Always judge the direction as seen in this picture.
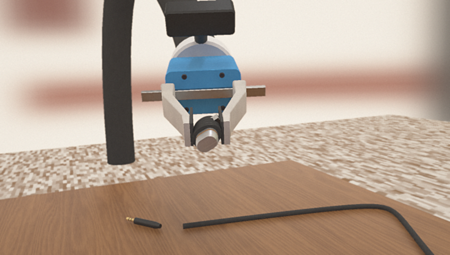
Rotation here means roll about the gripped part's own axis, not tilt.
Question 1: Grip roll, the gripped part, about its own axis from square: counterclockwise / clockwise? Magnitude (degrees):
Counterclockwise, 30.8 degrees
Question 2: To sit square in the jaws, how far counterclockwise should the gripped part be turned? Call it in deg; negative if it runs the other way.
-30.8
